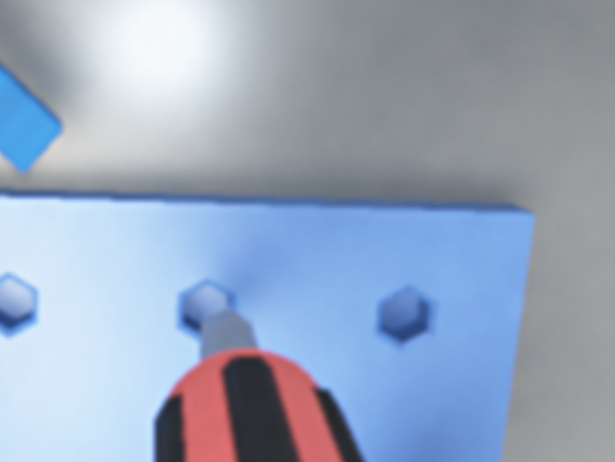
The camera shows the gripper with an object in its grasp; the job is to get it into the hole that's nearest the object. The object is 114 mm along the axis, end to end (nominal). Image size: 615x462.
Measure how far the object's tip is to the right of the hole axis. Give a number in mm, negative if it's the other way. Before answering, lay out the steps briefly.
Tip at (225, 334), hole at (206, 312)
Gap along the axis ≈ 16.4 mm
Pushed straight in, it lands at (220, 313)
Its miss has a component of 14.5 px to the right
Scale that way ≈ 5.72 px/mm
Offset = 14.5 / 5.72 = 2.5 mm
Answer: 2.5
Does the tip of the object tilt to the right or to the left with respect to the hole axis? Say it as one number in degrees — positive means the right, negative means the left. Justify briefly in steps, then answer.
Tip at (225, 334)
50 mm back along its center line: (245, 437)
If it were straight, that would be at (245, 425)
The difference has a component of 1.2 px to the right
At about 8.08 px/mm, that's 1.2 / 8.08 = 0.1 mm
Its back end leans asin(0.1 / 50) = 0° that way
Answer: 0
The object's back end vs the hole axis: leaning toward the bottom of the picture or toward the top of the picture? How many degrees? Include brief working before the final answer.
Tip at (225, 334)
50 mm back along its center line: (245, 437)
If it were straight, that would be at (245, 425)
The difference has a component of 12.0 px toward the bottom of the picture
At about 7.67 px/mm, that's 12.0 / 7.67 = 1.6 mm
Its back end leans asin(1.6 / 50) = 2° that way, so its tip points toward the top of the picture
Answer: down, 2°
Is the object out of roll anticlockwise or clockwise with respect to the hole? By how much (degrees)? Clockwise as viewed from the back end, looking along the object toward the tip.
clockwise, 2°
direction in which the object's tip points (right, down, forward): [0.05, -0.35, 0.93]
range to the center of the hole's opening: 21.7 cm
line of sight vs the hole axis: 12°
